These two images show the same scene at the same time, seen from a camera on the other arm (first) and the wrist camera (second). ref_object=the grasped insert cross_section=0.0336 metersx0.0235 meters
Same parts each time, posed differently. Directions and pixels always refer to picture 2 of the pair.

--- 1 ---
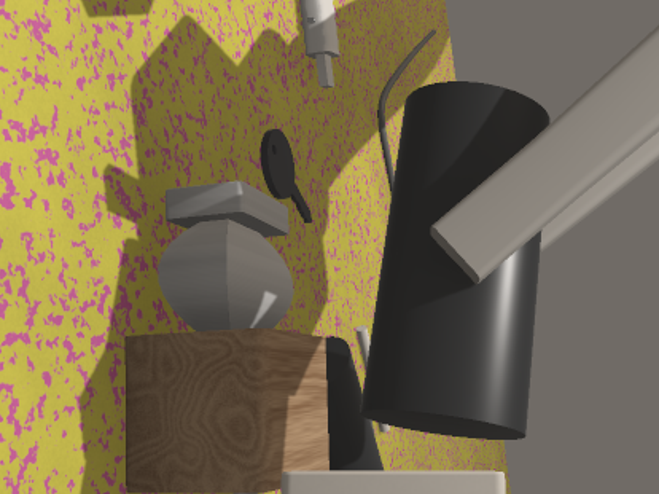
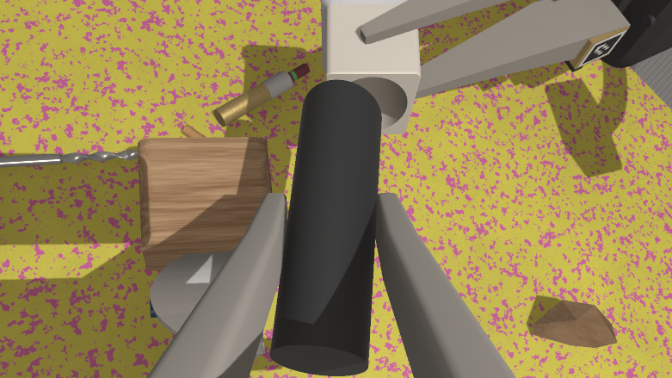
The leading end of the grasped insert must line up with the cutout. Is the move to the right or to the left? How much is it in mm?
8.4 mm right

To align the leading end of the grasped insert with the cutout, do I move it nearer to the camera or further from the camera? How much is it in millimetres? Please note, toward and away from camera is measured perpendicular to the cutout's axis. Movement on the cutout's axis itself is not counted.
10.3 mm further

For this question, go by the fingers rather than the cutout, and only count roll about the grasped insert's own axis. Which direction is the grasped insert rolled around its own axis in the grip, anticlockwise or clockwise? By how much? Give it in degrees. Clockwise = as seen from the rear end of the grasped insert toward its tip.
6.3° anticlockwise

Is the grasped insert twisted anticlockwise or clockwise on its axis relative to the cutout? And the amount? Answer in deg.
6.6° anticlockwise

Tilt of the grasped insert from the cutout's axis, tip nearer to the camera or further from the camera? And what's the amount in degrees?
7.7° further

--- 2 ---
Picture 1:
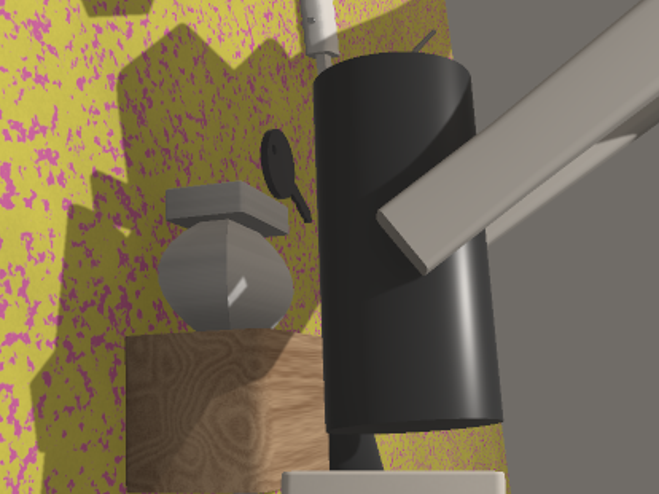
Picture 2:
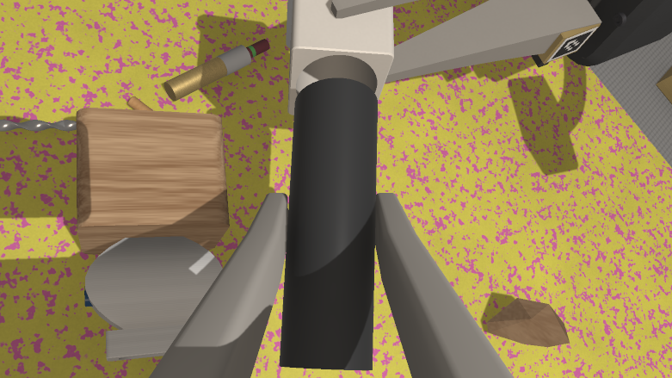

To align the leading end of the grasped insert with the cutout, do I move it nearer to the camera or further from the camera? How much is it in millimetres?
4.1 mm further

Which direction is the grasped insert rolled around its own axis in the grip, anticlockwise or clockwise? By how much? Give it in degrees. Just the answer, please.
5.6° clockwise

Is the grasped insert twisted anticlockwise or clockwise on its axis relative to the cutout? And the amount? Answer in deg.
0.2° anticlockwise

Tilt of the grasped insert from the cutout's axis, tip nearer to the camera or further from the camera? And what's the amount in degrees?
3.3° nearer
